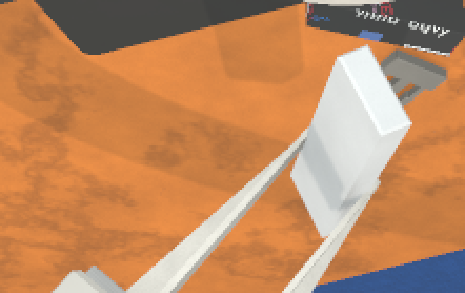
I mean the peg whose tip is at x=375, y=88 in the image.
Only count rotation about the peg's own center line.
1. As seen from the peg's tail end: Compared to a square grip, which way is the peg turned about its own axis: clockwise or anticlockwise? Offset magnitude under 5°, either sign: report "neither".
anticlockwise
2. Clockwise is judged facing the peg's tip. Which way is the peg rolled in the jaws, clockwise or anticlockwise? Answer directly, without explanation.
clockwise
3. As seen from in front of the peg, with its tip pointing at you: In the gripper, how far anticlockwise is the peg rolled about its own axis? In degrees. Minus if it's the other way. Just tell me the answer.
-26
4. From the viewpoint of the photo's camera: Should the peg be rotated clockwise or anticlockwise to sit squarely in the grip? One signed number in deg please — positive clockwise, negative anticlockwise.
-26
